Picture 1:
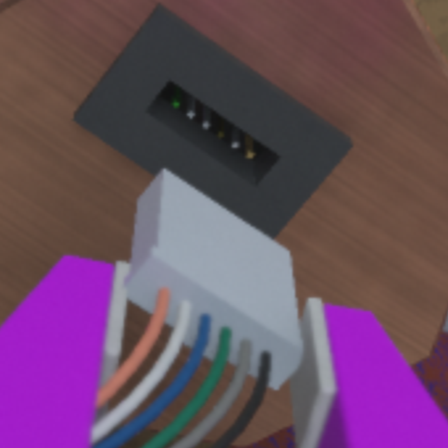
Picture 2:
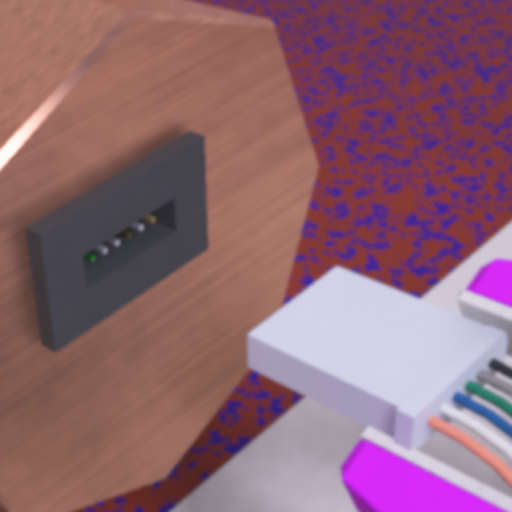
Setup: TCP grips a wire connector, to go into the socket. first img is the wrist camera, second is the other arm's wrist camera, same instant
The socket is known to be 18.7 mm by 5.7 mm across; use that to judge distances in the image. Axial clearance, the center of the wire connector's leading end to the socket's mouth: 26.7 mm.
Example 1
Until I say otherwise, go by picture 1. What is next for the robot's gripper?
It's lined up and straight, so push it straight in.
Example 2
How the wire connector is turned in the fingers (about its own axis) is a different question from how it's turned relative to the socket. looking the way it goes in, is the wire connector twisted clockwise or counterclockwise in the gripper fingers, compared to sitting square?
clockwise
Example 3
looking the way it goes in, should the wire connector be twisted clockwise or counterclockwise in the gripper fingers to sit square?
counterclockwise
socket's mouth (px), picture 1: (213,134)
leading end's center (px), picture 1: (214,224)
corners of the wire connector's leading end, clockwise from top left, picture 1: (163,166), (289,250), (263,280), (138,198)
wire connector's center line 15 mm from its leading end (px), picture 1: (215,289)
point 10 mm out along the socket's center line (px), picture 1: (213,164)
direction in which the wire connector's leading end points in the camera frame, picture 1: [-0.02, -0.23, 0.97]
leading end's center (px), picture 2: (291,314)
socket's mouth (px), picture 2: (131,242)
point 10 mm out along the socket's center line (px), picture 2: (186,267)
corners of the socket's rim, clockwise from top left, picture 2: (83,255), (174,197), (176,230), (86,289)
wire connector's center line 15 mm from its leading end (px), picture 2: (401,363)
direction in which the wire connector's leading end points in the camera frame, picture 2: [-0.64, -0.33, 0.69]
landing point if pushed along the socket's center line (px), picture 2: (132,242)
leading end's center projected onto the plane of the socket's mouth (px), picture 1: (214,136)
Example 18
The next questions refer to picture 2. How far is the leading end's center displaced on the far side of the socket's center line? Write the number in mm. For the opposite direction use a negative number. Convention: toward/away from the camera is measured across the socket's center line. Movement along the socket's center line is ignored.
0.2
